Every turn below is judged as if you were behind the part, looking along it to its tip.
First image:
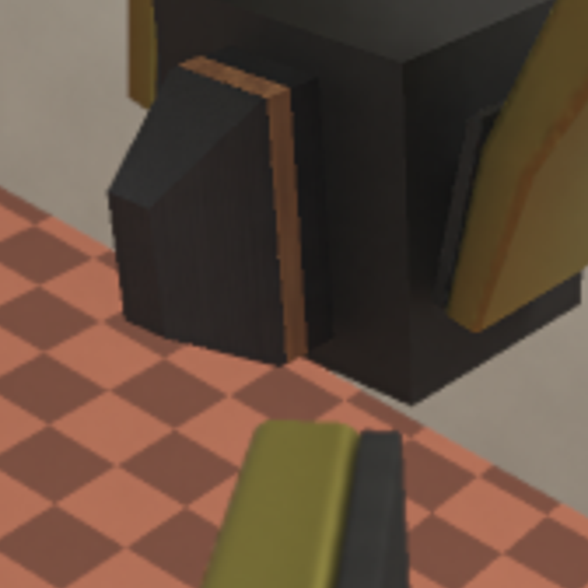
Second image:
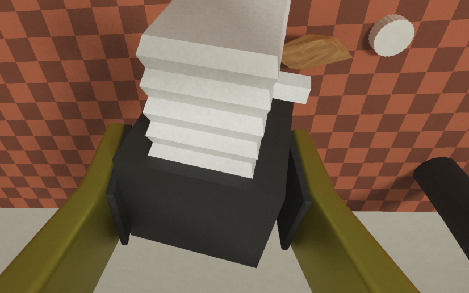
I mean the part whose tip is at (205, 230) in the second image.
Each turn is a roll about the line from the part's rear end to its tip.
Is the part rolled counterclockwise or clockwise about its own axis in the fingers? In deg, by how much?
Clockwise, 14 degrees
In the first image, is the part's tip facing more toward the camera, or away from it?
Toward
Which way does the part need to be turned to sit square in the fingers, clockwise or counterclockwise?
Counterclockwise
